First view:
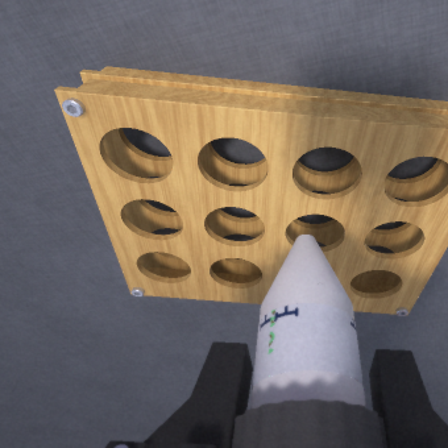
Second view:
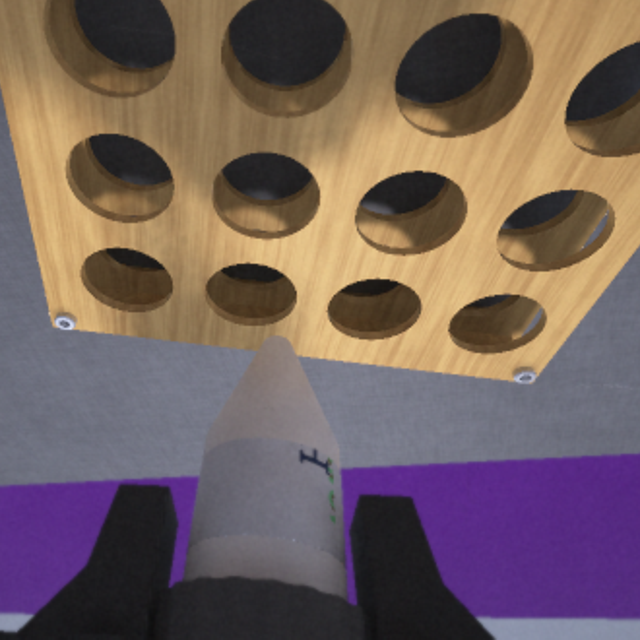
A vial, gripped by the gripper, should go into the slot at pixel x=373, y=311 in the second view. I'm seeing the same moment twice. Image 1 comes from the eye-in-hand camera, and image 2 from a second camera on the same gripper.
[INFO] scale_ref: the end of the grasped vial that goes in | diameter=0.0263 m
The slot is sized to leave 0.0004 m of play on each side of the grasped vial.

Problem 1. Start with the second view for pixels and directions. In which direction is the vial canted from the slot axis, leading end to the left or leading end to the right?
right

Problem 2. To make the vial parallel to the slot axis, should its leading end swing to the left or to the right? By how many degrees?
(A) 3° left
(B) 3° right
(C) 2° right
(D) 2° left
D

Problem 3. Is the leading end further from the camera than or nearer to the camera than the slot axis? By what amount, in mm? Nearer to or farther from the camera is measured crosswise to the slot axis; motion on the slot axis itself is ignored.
nearer, 17.7 mm

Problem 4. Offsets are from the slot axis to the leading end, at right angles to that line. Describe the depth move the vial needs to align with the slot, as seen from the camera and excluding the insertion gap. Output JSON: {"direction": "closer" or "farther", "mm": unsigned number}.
{"direction": "farther", "mm": 17.7}

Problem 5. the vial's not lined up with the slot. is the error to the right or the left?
to the left

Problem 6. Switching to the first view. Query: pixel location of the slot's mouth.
(233, 166)

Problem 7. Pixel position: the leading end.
(305, 240)

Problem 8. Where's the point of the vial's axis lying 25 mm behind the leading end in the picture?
(306, 315)

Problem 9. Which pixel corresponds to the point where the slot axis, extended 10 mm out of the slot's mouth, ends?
(227, 184)

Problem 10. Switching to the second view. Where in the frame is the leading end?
(277, 344)

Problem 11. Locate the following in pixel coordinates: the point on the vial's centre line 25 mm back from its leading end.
(271, 454)

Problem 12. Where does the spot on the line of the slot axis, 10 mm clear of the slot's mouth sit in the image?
(379, 340)

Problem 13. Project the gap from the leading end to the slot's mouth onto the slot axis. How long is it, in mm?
22.8 mm

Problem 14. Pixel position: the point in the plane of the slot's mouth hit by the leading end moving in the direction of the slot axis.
(278, 273)

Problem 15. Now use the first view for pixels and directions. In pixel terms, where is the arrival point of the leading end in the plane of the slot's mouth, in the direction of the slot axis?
(306, 192)
